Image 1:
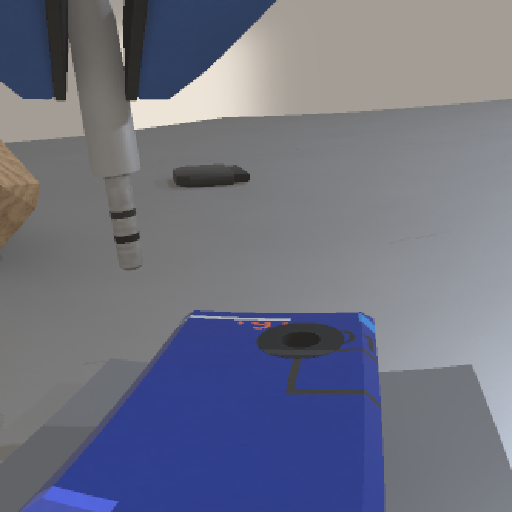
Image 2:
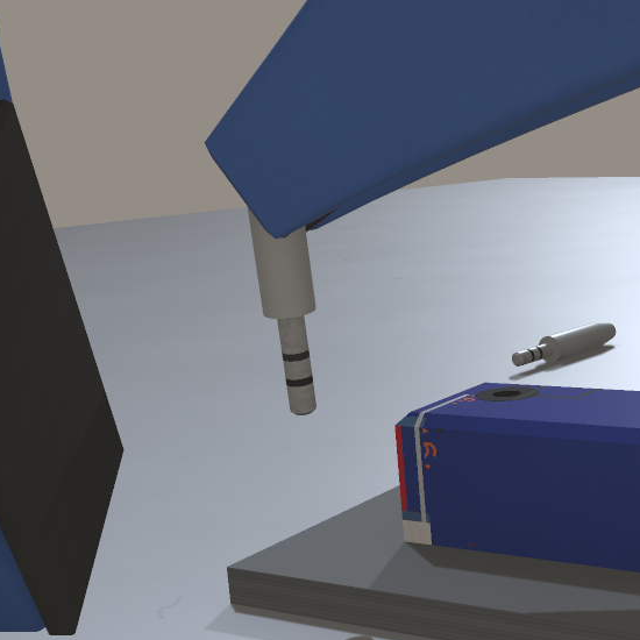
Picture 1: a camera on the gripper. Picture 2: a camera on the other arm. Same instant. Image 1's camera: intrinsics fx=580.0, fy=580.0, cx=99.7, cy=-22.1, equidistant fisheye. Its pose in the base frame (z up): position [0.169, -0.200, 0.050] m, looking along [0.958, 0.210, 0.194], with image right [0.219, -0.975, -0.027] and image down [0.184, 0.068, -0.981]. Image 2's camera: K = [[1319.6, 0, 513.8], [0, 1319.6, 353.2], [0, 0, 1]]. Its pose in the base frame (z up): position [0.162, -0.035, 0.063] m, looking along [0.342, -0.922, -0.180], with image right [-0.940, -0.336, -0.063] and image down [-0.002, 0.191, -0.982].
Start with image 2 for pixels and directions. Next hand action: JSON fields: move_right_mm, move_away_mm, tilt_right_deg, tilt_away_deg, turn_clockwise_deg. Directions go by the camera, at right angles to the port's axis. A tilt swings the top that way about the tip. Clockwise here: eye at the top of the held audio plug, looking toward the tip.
{"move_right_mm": 27.9, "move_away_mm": 10.0, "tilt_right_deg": 2, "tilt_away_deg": 8, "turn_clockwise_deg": 0}
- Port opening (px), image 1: [300, 339]
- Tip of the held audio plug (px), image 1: [132, 267]
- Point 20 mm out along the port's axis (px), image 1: [303, 153]
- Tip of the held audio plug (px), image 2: [303, 412]
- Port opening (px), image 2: [506, 394]
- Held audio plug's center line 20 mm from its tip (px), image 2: [283, 266]
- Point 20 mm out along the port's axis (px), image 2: [497, 254]
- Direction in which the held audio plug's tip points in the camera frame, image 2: [0.08, 0.95, 0.31]
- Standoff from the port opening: 2 mm
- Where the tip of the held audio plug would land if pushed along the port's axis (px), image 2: [305, 426]
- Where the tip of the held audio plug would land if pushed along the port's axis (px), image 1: [132, 280]
